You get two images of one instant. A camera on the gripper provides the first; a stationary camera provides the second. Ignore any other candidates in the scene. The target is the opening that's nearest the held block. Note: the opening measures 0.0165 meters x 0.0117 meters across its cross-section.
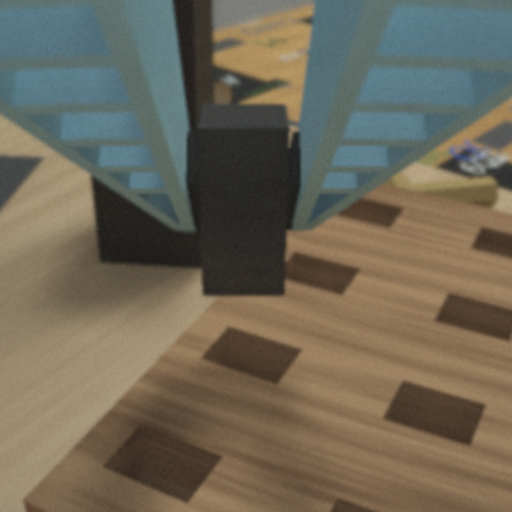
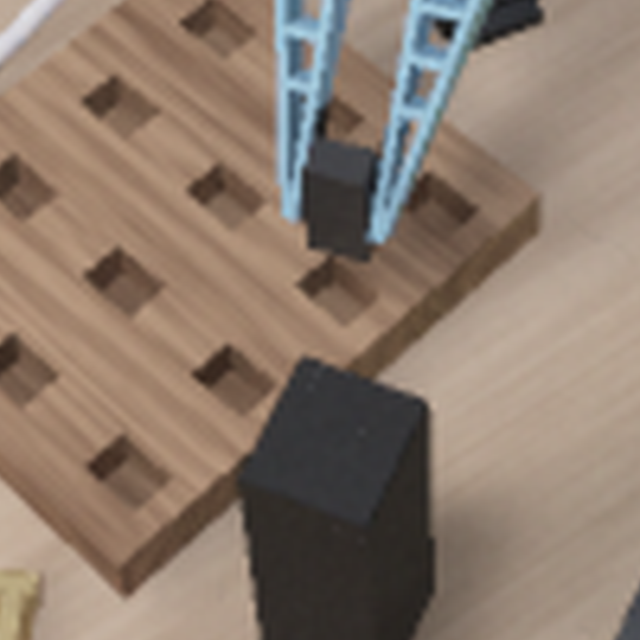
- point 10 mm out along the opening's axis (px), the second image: (336, 267)
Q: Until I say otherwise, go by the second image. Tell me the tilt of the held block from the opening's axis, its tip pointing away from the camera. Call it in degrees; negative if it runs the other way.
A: 0
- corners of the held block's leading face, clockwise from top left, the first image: (206, 268), (280, 268), (282, 296), (204, 296)
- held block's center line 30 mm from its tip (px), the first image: (243, 125)
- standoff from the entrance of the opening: 0.018 m
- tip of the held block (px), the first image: (243, 282)
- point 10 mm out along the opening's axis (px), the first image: (251, 312)
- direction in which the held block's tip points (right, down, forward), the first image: [0.00, 0.86, 0.52]
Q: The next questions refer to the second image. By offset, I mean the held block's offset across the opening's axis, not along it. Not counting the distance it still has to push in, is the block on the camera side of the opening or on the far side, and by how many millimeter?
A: On the far side, 2 mm.
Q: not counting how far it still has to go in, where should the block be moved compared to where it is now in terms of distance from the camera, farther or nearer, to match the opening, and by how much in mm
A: nearer, 2 mm
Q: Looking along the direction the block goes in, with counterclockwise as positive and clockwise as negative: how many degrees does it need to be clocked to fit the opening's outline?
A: -28°
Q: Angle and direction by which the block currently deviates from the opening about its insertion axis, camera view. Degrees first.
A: 28° counterclockwise
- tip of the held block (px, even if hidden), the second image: (344, 240)
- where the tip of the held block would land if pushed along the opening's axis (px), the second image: (347, 283)
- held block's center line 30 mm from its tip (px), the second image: (339, 164)
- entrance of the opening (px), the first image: (251, 354)
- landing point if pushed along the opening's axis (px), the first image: (243, 362)
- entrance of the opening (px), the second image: (338, 291)
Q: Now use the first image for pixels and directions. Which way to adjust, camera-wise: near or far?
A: Far.
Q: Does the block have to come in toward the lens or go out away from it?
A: out
